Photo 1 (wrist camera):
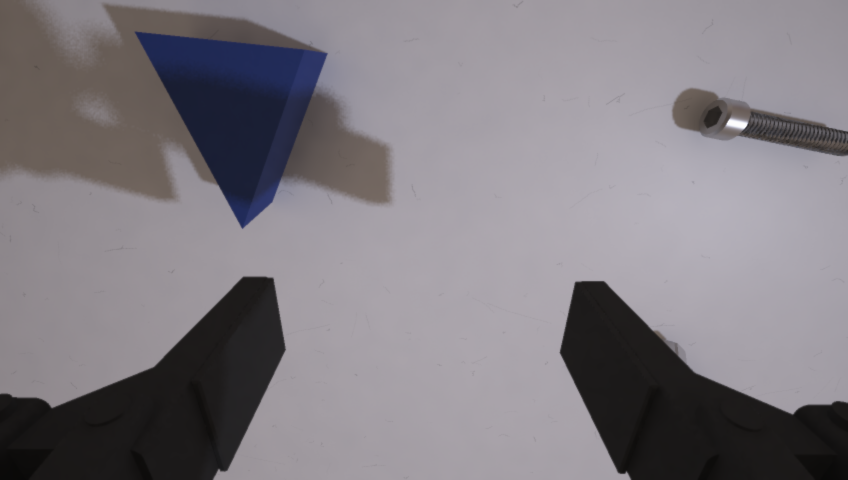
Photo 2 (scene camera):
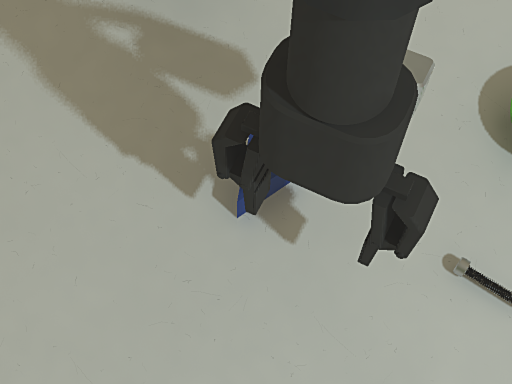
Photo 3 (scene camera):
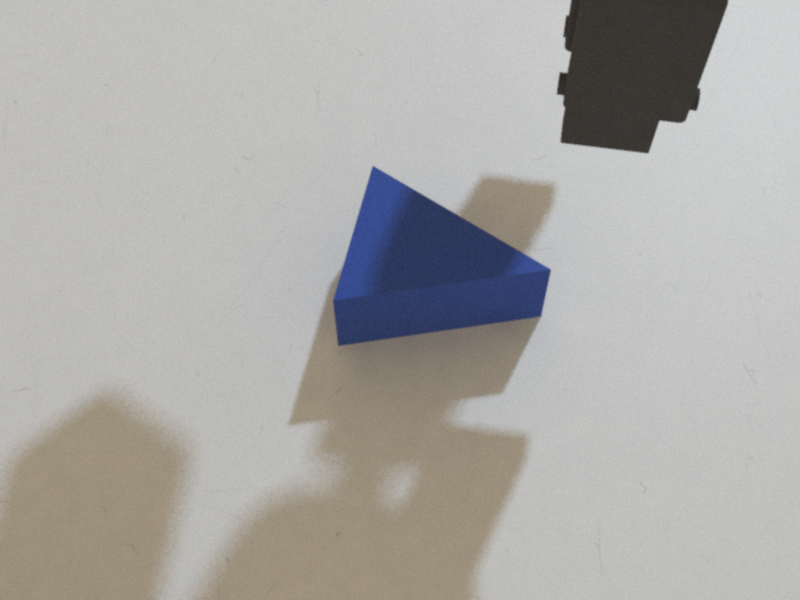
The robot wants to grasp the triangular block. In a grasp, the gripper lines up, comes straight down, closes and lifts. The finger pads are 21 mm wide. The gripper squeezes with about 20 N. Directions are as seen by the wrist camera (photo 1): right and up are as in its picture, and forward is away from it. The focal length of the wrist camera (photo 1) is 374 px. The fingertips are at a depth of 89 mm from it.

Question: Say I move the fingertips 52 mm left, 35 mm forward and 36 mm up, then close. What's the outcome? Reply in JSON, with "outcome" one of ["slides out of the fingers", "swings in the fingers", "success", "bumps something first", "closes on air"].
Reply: {"outcome": "success"}

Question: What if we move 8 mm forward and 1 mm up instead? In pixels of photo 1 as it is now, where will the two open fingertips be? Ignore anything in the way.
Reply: (292, 306) and (554, 309)

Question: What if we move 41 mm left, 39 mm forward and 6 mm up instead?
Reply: (205, 274) and (404, 277)

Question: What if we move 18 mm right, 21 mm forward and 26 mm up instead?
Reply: (367, 212) and (598, 215)
